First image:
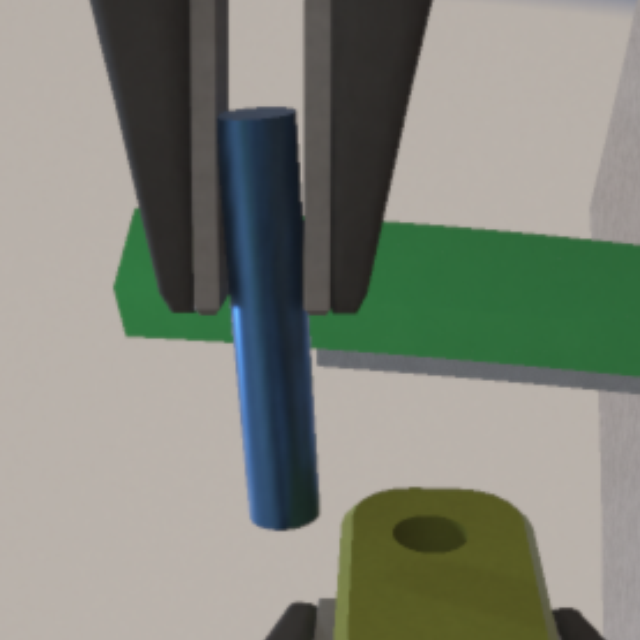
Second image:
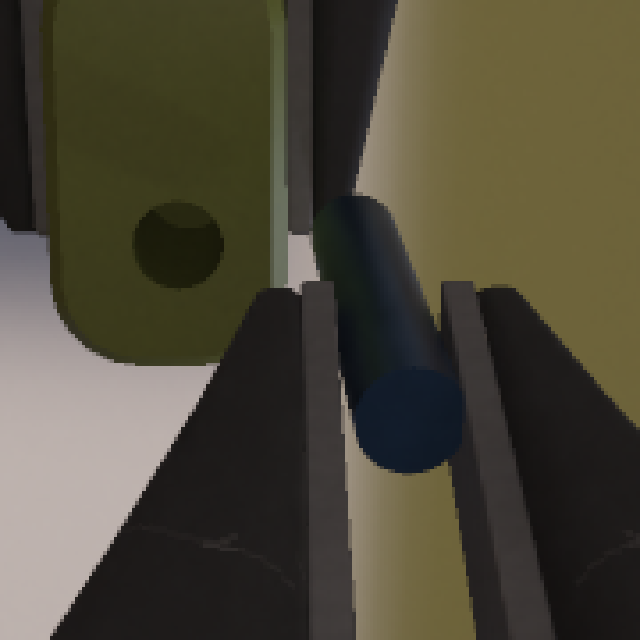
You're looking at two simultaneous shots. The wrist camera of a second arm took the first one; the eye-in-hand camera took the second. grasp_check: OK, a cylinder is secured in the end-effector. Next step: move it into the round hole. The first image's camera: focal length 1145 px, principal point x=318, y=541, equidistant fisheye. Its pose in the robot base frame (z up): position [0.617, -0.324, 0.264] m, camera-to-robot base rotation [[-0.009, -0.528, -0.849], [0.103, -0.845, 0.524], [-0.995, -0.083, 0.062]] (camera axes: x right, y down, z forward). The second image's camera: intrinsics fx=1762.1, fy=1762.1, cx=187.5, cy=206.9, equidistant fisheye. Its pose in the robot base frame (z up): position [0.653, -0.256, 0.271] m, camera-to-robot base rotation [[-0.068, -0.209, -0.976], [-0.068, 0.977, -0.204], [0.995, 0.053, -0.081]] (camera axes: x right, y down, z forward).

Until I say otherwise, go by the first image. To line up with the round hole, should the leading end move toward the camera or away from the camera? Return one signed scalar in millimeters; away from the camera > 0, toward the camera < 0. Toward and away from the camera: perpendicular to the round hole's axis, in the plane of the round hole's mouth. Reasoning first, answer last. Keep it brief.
The first image: leading end at x=284, y=513, round hole at x=430, y=533
The second image: leading end at x=353, y=235, round hole at x=177, y=245
Let g be the gap along the axis, d the offset away from the first image's camera, and s the offset to the right in the first image
s ≈ -11.2 mm
In the first image it looks 1.0 mm out along the axis: 0.87 g + 0.49 d + 0.04 s = 1.0
In the second image it looks -2.6 mm out along the axis: 0.3 g + 0.93 d + 0.2 s = -2.6
Solving: g = 2.3 mm, d = -1.1 mm
Final answer: 1.1
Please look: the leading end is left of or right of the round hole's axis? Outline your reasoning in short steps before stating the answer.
Leading end at x=284, y=513, round hole at x=430, y=533
Gap along the axis ≈ 2.3 mm
Pushed straight in, it lands at x=285, y=538
Its miss has a component of 145.2 px left
Scale that way ≈ 13.0 px/mm
Offset = 145.2 / 13.0 = 11.2 mm
Final answer: left
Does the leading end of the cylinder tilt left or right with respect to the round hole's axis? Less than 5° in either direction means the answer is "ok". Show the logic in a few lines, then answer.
Leading end at x=284, y=513
20 mm back along its center line: x=265, y=256
If it were straight, that would be at x=280, y=255
The difference has a component of 14.9 px left
At about 14.6 px/mm, that's 14.9 / 14.6 = 1.0 mm
Its tail end leans asin(1.0 / 20) = 3° that way, so its leading end points right
Final answer: ok
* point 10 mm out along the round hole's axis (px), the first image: x=436, y=415
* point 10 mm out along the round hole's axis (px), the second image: x=168, y=295
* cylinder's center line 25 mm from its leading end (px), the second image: x=399, y=382
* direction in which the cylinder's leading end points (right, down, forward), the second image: [0.00, -0.27, 0.96]
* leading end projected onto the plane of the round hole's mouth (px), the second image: x=352, y=225
